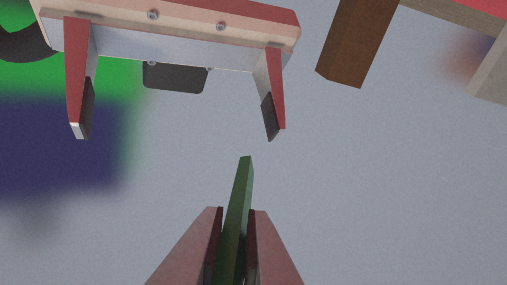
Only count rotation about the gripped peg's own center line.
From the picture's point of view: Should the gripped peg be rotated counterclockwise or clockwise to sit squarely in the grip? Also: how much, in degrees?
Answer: 15 degrees clockwise
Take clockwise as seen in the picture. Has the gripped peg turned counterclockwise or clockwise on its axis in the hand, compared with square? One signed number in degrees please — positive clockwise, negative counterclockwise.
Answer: -15
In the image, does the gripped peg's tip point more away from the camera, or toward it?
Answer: Away
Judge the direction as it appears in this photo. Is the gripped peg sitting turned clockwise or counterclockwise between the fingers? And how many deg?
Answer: 15 degrees counterclockwise
